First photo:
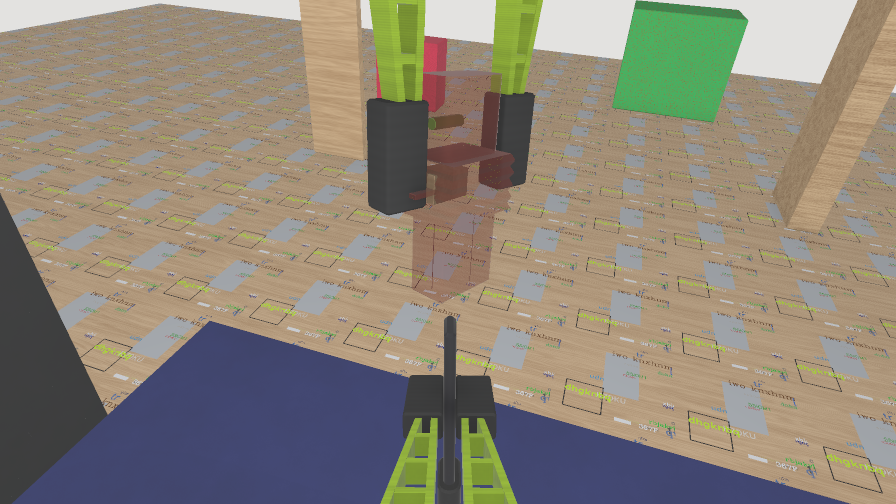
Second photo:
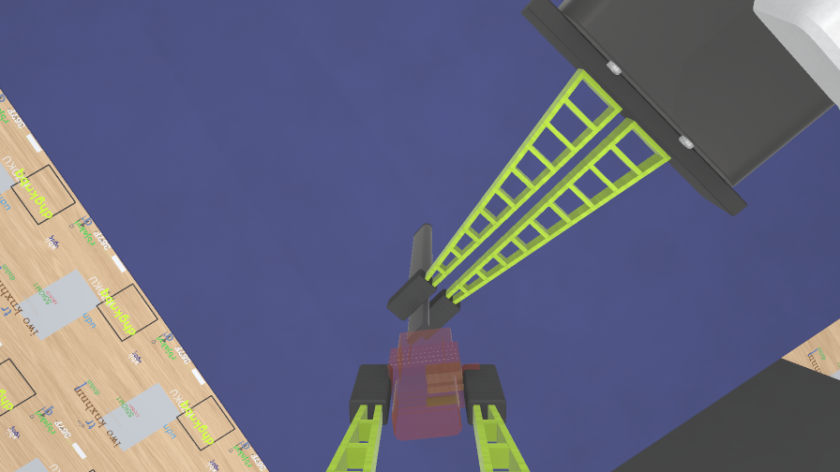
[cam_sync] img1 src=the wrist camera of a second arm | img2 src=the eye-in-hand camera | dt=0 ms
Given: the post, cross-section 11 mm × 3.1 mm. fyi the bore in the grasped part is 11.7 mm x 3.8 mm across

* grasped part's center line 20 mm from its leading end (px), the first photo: [455, 203]
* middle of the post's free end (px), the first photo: [450, 324]
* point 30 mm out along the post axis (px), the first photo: [450, 210]
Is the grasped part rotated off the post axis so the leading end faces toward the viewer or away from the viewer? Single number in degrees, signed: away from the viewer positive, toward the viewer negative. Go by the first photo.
3.2
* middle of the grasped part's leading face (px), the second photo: [426, 342]
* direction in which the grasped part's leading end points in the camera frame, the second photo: [0.01, -0.20, 0.98]
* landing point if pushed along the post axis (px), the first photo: [450, 334]
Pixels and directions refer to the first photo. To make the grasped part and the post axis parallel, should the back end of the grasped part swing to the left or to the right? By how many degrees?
left, 2.4°
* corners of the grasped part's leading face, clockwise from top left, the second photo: [399, 332], [450, 326], [453, 352], [403, 358]
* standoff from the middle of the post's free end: 13.4 mm
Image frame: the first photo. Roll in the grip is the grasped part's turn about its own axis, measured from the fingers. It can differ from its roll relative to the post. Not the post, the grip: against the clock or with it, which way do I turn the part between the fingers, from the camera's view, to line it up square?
with
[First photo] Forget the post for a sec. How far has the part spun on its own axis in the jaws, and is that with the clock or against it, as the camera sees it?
6.6 degrees against the clock
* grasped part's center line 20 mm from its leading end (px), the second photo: [426, 370]
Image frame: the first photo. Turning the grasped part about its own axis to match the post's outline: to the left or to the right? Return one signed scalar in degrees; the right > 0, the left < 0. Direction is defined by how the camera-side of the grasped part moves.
41.4
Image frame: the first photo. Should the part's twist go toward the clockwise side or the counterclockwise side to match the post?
counterclockwise
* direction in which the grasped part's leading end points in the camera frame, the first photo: [-0.05, 0.91, 0.40]
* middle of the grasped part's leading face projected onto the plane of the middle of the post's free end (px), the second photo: [426, 325]
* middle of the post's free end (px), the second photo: [417, 334]
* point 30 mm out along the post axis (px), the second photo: [415, 379]
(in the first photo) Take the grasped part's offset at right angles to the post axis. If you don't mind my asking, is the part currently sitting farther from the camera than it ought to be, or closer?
closer
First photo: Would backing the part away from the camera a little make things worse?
No
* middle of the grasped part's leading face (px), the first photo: [451, 284]
